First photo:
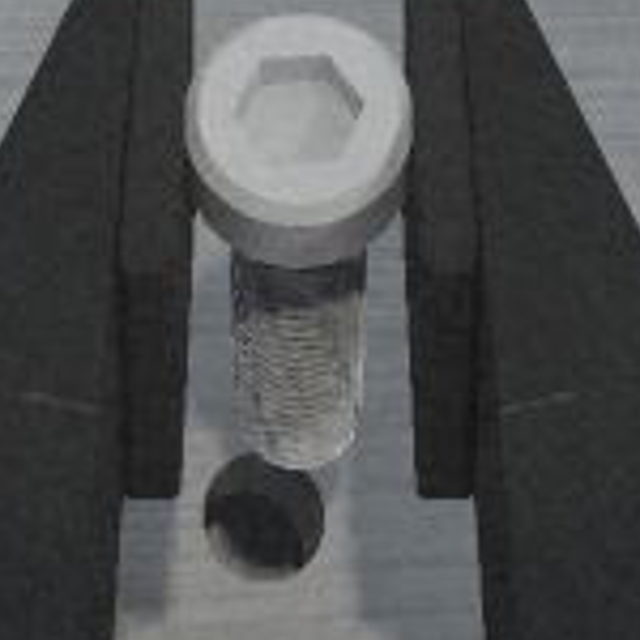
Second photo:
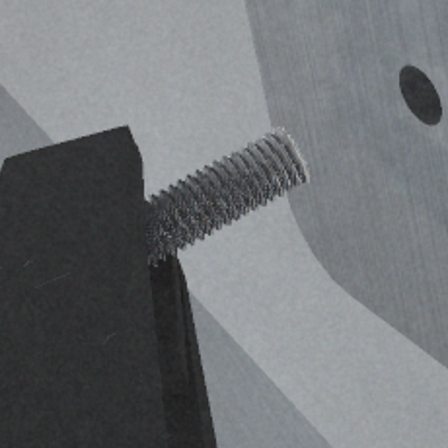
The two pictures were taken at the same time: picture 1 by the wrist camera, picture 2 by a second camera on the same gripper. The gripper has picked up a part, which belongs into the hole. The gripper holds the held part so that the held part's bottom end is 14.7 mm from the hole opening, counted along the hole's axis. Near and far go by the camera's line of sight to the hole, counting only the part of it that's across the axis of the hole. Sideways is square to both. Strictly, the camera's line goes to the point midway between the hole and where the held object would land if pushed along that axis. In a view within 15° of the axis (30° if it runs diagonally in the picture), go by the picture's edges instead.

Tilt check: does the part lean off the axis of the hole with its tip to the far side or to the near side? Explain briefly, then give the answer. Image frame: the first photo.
Tip at x=298, y=408
20 mm back along its center line: x=298, y=198
If it were straight, that would be at x=368, y=253
The difference has a component of 19.7 px to the far side
At about 23.35 px/mm, that's 19.7 / 23.35 = 0.8 mm
Its back end leans asin(0.8 / 20) = 2° that way, so its tip points to the near side
So: Near side
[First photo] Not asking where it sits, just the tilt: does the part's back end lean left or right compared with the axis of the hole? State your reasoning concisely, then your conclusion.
Tip at x=298, y=408
20 mm back along its center line: x=298, y=198
If it were straight, that would be at x=368, y=253
The difference has a component of 86.9 px left
At about 24.38 px/mm, that's 86.9 / 24.38 = 3.6 mm
Its back end leans asin(3.6 / 20) = 10° that way, so its tip points right
So: Left
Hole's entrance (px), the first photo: x=263, y=516
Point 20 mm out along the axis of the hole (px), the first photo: x=323, y=388
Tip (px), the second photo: x=294, y=153
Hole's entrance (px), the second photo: x=420, y=95
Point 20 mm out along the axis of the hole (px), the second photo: x=251, y=176
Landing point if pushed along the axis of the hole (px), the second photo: x=415, y=95
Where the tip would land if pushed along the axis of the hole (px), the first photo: x=257, y=501
